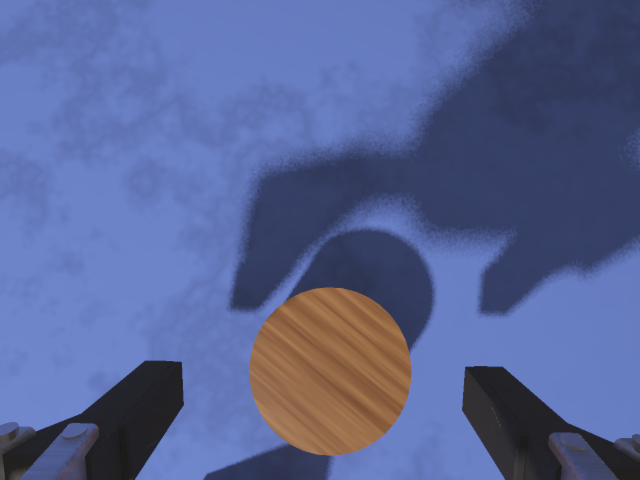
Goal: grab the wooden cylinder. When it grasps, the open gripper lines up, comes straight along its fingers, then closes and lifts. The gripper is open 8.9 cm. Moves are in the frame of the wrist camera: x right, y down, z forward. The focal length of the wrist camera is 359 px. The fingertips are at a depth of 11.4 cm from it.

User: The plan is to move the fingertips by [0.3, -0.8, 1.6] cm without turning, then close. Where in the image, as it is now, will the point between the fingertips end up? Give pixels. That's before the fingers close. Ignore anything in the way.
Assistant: [329, 346]

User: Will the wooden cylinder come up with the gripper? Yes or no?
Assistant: Yes
